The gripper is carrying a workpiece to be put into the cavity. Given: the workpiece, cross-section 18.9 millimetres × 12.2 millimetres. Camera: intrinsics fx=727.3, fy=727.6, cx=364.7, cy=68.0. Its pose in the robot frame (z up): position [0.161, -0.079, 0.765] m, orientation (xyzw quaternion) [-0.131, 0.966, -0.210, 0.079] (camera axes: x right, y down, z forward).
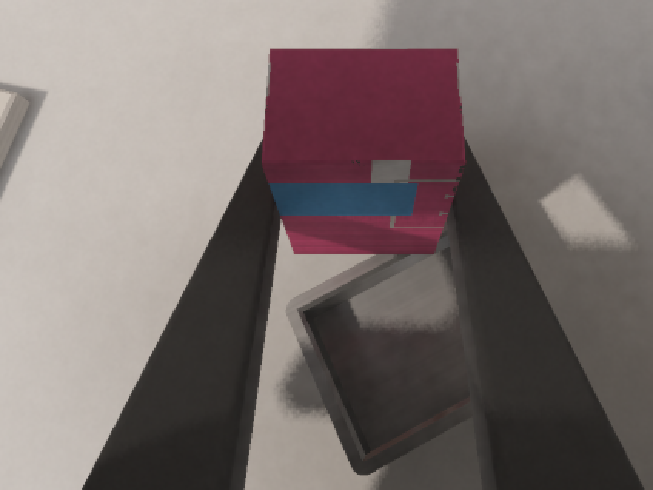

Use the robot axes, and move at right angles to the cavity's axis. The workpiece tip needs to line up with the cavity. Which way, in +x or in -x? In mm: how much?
11.4 mm -x
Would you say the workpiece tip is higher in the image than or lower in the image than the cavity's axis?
Higher
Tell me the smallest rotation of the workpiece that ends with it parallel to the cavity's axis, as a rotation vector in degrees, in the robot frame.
[-4, 5, 0]
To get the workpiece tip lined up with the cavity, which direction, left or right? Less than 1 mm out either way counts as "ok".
Right
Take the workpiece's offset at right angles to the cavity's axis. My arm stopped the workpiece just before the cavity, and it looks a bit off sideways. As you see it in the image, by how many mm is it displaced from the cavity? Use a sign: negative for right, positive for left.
+7.2 mm
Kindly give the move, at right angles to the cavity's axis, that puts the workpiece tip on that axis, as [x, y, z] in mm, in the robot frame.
[-11.4, 13.1, 0.0]
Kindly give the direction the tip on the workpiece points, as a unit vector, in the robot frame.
[0.08, 0.07, -0.99]
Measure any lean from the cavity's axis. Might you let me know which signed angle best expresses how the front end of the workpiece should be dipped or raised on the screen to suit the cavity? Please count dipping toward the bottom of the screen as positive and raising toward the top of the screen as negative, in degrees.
-2°
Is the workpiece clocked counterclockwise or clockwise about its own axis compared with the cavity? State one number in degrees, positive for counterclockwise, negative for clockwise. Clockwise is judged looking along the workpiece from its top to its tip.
-26
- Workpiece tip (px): [364, 210]
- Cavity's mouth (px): [419, 332]
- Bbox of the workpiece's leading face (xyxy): [294, 169, 433, 254]
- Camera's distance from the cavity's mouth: 10.3 cm
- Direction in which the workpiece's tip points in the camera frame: [0.00, 0.46, 0.89]
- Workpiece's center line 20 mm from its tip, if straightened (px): [346, 167]
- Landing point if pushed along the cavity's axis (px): [366, 215]
